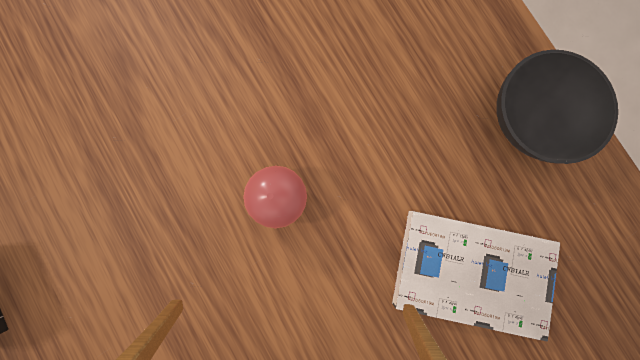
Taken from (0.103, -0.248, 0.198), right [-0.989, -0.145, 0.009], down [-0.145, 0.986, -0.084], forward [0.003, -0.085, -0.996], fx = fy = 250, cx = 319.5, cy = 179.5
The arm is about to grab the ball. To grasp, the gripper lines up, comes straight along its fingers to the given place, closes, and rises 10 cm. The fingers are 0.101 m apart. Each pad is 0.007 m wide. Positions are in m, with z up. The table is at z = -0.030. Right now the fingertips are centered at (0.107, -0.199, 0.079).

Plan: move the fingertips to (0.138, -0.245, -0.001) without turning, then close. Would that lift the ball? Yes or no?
Yes

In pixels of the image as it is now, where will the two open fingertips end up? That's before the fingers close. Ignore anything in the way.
(209, 196) and (336, 199)

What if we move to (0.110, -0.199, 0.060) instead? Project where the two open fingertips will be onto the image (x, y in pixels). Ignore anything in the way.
(195, 287) and (384, 291)

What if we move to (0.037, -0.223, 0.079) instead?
(342, 271) and (557, 276)
